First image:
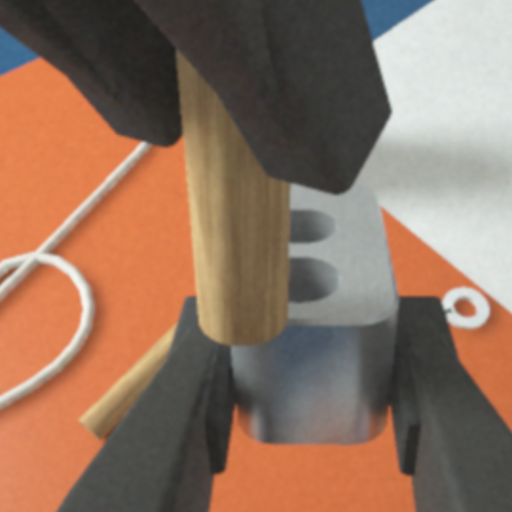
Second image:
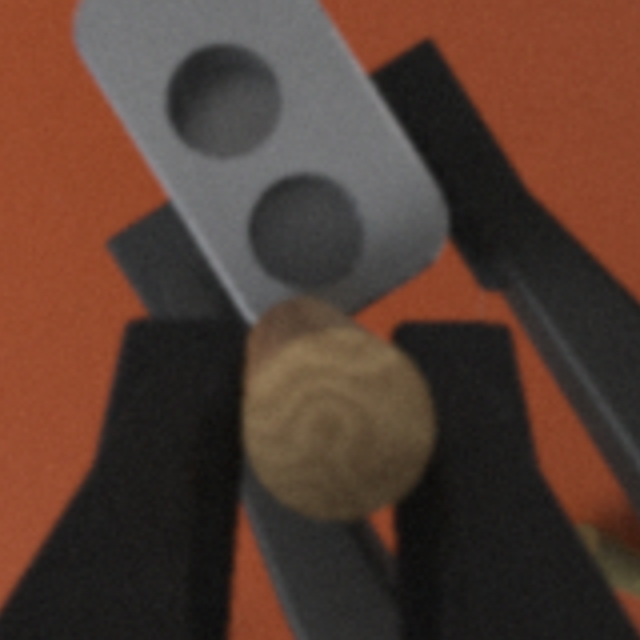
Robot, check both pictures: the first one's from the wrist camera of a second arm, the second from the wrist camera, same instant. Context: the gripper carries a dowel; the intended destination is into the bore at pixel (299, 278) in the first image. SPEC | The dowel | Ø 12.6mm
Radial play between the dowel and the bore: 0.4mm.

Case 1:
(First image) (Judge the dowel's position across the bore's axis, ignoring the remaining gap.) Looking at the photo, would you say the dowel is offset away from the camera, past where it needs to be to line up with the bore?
No
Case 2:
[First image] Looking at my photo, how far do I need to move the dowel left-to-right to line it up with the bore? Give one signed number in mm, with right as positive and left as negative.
+9 mm
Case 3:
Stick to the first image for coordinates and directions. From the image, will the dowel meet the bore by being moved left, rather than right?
No
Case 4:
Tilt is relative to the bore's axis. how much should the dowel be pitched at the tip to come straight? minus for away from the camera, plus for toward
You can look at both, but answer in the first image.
+2°
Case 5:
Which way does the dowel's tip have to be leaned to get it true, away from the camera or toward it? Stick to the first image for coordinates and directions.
Toward
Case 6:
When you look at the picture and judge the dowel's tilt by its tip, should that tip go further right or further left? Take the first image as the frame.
The tip should go further right.
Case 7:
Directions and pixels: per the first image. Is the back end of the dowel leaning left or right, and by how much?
Right, 2°
